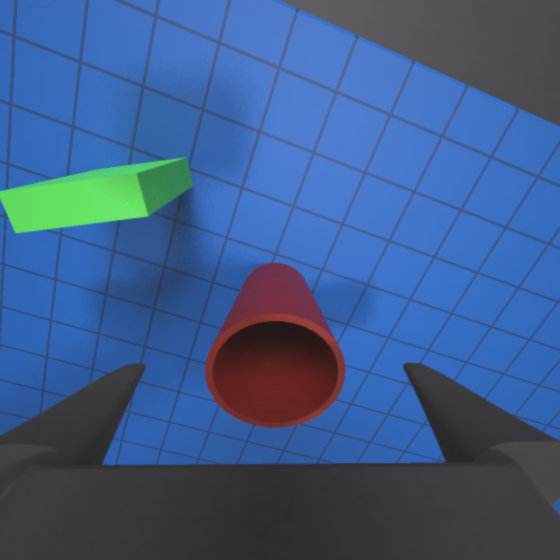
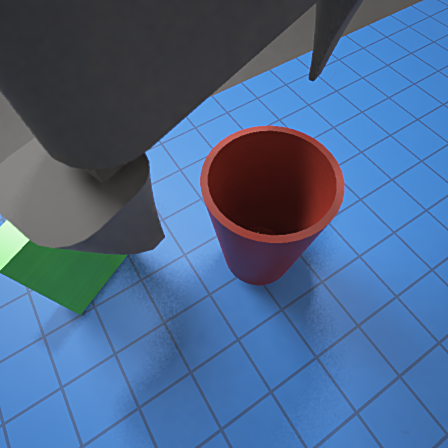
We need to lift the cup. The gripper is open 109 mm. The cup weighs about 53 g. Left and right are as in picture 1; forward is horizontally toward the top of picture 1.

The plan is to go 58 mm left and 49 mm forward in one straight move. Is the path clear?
Yes
